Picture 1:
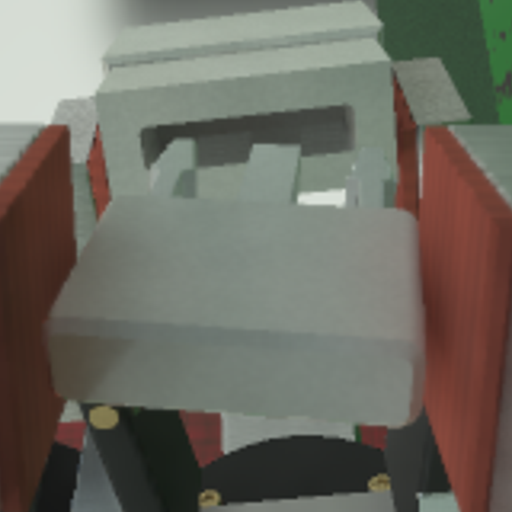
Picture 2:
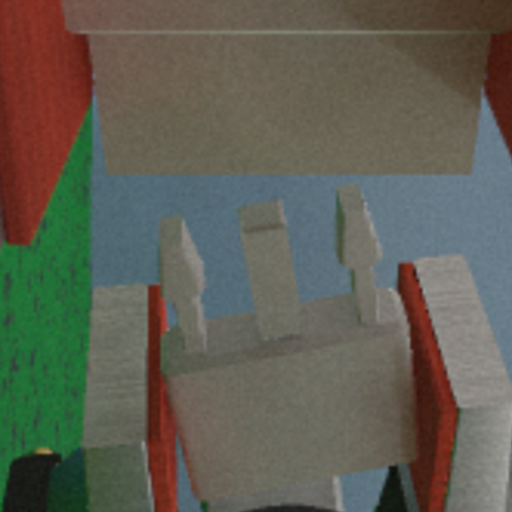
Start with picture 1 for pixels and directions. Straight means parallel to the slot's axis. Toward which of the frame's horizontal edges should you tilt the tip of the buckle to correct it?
Toward the bottom edge

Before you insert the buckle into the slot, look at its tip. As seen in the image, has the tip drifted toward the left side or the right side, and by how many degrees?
The right side, 7 degrees

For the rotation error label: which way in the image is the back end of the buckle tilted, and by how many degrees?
Left, 7°

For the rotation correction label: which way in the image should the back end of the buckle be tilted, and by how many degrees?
Right, 7°

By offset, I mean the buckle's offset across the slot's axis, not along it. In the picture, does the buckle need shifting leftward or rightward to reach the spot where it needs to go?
It needs shifting leftward.

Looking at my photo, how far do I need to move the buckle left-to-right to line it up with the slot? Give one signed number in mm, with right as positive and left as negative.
-3 mm

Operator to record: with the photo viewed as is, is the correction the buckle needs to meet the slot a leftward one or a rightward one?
Leftward

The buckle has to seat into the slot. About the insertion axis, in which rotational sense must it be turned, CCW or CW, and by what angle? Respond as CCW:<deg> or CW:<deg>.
CCW:7

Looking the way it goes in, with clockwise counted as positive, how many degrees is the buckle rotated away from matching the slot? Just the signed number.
+7

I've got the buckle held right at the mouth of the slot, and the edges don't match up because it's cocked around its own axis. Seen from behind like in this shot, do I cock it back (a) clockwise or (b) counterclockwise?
b
